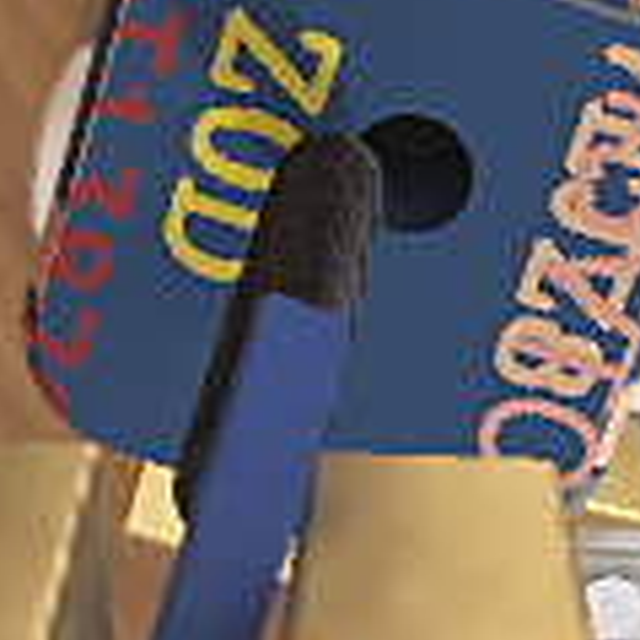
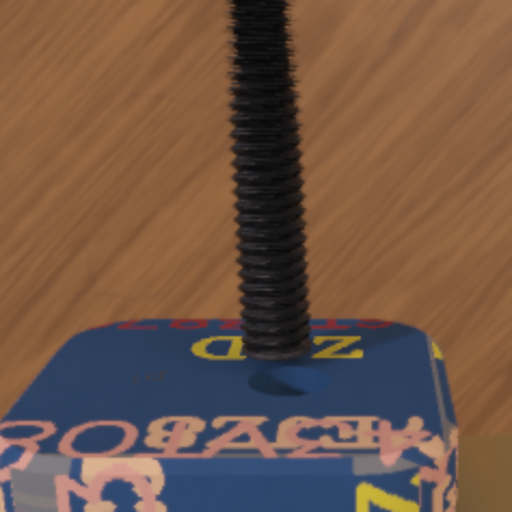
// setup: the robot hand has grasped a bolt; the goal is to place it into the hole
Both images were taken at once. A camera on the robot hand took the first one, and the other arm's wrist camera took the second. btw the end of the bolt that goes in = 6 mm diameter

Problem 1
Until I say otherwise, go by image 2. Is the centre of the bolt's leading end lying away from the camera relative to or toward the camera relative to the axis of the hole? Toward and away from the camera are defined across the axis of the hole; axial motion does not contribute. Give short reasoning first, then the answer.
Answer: Image 2: tip at [277, 350], hole at [289, 381]
Image 1: tip at [329, 181], hole at [409, 174]
Let g be the gap along the axis, d the offset away from image 2's camera, and s the offset to the right in image 2
s ≈ -1.0 mm
In image 2 it looks 2.5 mm out along the axis: 0.94 g + 0.35 d = 2.5
In image 1 it looks -4.1 mm across the axis (right is positive): -1.0 d + 0.08 s = -4.1
Solving: g = 1.2 mm, d = 4.0 mm
=> Away
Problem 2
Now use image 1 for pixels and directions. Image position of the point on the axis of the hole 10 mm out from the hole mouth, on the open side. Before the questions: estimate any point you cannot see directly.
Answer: [397, 250]
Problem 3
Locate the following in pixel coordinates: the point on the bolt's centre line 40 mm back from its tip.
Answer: [217, 581]
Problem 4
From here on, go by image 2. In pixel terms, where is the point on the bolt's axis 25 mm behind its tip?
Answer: [260, 37]
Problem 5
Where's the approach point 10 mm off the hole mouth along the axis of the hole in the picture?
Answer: [286, 259]
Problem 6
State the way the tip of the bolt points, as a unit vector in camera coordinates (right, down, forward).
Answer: [0.03, 0.95, 0.32]
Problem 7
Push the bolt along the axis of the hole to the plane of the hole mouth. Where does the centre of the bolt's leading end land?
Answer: [277, 364]
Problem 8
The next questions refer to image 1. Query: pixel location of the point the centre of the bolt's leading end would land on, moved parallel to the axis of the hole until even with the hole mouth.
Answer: [331, 173]
